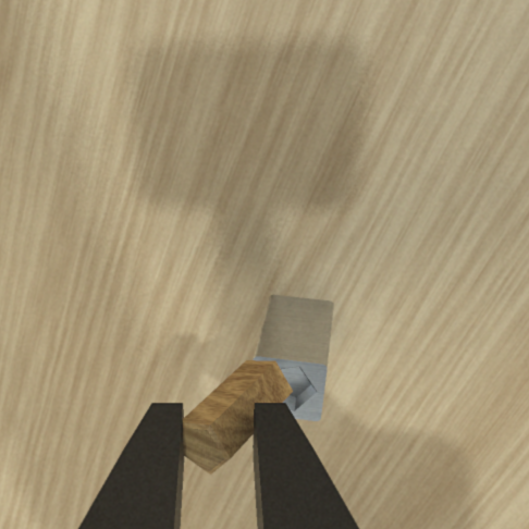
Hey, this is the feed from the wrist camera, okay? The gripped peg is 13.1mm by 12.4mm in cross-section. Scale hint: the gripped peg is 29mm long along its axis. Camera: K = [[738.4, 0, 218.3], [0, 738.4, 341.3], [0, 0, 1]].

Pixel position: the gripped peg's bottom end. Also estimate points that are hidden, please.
(268, 380)
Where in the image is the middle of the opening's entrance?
(287, 389)
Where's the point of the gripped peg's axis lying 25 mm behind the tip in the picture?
(209, 439)
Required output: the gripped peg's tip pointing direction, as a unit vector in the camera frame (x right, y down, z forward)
[0.53, -0.45, 0.72]
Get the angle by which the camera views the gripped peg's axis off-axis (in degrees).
43.5°
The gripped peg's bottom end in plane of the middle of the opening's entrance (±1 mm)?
No
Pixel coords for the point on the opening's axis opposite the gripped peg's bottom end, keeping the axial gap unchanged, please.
(283, 414)
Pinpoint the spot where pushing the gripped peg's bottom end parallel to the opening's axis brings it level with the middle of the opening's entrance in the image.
(273, 356)
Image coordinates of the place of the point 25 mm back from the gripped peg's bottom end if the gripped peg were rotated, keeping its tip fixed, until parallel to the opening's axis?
(253, 449)
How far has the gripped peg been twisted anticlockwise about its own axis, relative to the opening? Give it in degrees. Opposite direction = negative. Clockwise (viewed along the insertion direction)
+1.7
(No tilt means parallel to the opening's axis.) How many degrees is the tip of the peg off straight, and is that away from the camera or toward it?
3.3°, toward the camera
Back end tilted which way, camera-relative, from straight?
Away from the camera.
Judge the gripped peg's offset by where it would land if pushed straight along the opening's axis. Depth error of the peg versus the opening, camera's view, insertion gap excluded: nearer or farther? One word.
nearer
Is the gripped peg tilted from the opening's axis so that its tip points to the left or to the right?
Right
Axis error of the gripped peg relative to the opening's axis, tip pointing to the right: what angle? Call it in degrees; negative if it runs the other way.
+21.7
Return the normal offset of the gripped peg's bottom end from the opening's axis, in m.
0.0101 m
